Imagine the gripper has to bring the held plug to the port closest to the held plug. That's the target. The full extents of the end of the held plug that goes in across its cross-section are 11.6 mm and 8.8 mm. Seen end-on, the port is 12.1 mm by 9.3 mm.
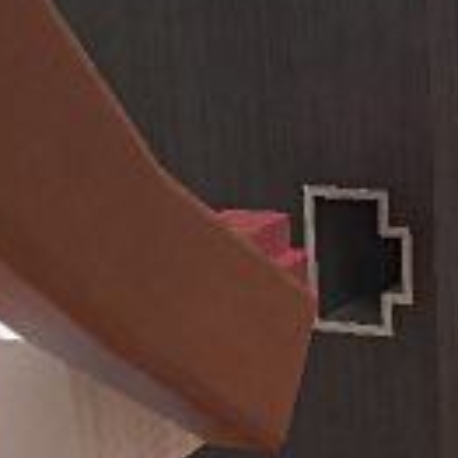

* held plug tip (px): [262, 272]
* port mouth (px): [348, 261]
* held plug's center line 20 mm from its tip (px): [152, 341]
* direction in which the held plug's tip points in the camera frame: [0.50, -0.45, 0.74]
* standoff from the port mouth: 0.9 cm
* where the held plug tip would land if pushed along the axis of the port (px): [312, 246]
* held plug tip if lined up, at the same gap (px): [299, 288]
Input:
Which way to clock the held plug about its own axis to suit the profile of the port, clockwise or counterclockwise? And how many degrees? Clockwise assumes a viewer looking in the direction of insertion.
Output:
0.0°
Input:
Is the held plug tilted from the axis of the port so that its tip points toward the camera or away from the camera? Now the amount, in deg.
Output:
0.8° away
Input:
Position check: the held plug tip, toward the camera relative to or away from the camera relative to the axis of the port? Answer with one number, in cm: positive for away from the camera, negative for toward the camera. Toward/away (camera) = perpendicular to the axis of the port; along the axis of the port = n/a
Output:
0.3
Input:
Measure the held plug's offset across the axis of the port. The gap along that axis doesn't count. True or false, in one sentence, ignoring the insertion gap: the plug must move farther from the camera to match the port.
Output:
False, it must not move farther from the camera.
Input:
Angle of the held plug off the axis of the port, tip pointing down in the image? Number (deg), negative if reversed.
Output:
-2.1
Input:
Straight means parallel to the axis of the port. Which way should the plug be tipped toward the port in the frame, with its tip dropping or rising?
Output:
dropping
